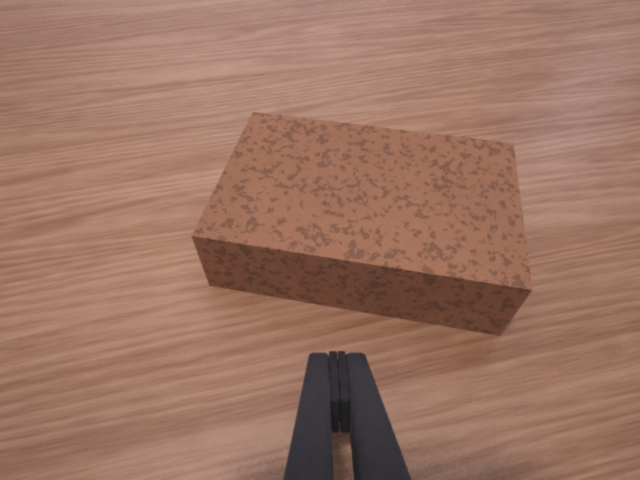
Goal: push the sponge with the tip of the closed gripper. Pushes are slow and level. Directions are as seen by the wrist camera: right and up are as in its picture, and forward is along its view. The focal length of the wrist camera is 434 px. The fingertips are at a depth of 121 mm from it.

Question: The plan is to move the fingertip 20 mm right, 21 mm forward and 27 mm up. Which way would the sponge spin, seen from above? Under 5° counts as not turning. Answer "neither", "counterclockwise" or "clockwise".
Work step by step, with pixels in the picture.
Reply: The push goes from [336, 364] to [395, 265].
In the picture, it goes mostly up.
The center of mass is at [364, 213]. Projected to the push's height, it's at [362, 225].
The push's line passes right of the center of mass.
Pushing up, right of the center of mass, turns it counterclockwise.
Answer: counterclockwise
